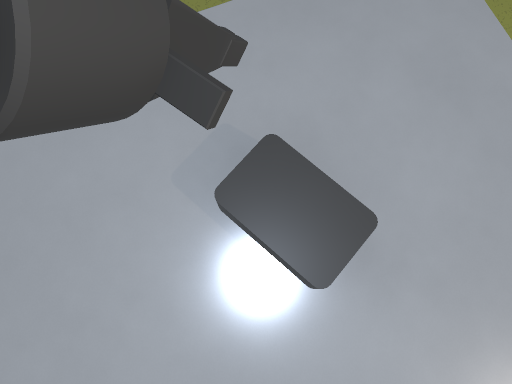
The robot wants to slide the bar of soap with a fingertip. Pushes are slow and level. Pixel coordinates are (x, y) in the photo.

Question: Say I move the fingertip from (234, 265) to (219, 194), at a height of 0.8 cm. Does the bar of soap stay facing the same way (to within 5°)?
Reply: No
